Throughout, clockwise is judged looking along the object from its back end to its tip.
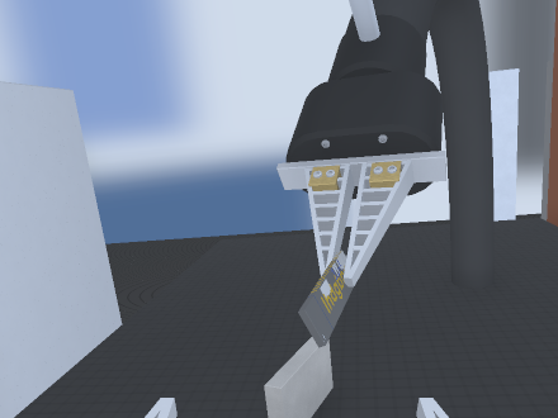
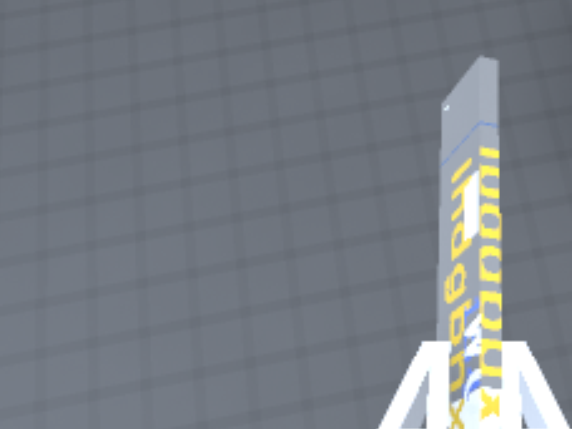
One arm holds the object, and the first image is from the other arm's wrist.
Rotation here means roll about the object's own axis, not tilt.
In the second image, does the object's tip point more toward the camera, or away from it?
away
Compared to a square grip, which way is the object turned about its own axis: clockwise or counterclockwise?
clockwise
